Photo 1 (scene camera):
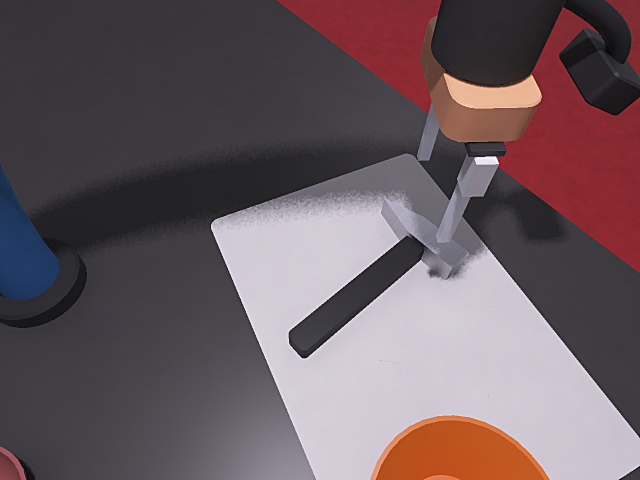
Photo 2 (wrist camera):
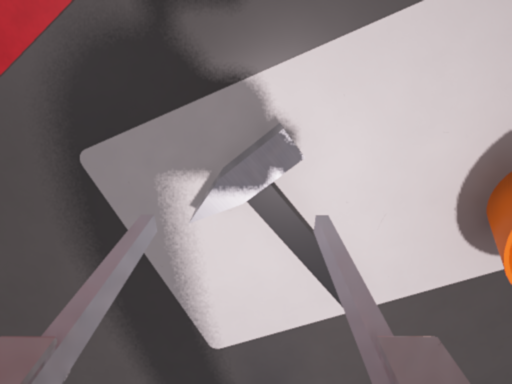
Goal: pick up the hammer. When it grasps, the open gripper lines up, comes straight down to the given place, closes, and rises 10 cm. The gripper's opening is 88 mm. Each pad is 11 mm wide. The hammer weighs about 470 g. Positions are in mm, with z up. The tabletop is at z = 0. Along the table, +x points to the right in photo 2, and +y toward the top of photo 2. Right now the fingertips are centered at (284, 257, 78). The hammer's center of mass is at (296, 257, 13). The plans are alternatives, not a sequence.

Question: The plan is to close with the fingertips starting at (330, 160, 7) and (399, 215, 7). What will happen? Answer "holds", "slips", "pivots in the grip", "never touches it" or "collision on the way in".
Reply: pivots in the grip

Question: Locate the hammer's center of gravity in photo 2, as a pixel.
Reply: (255, 180)

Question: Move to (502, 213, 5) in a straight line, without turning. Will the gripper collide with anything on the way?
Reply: Yes

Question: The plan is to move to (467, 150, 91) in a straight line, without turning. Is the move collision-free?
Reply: Yes

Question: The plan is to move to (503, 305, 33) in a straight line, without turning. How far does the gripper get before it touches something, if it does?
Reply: About 169 mm
